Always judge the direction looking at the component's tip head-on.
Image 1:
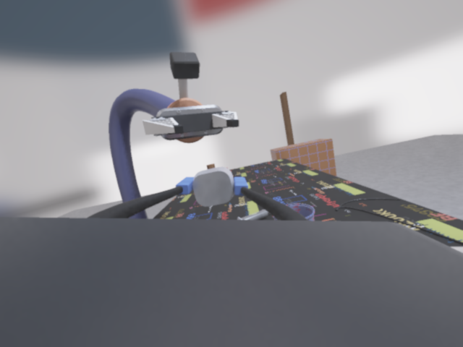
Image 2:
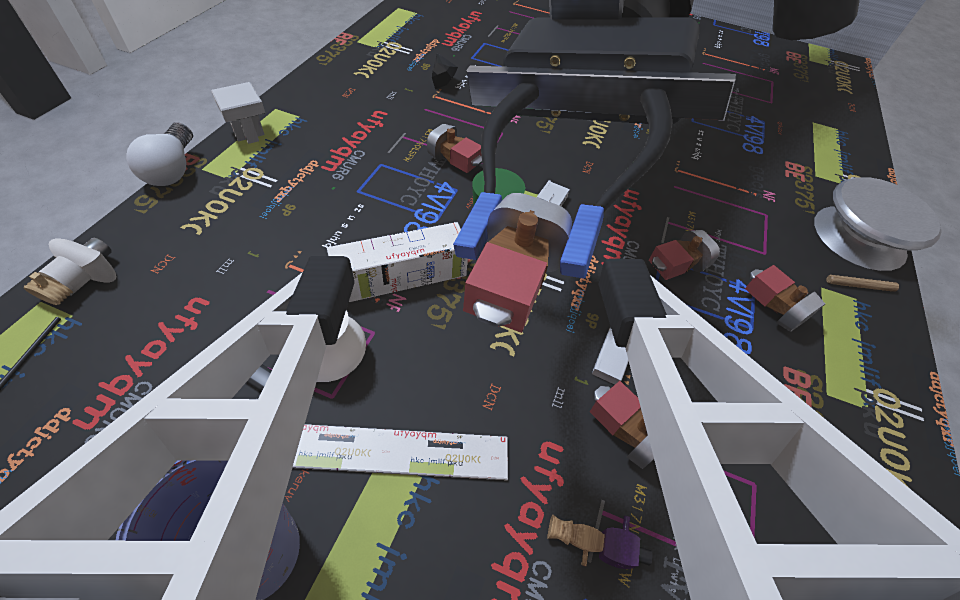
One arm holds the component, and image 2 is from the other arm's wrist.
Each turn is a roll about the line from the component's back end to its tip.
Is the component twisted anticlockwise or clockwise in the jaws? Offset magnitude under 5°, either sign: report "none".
Clockwise
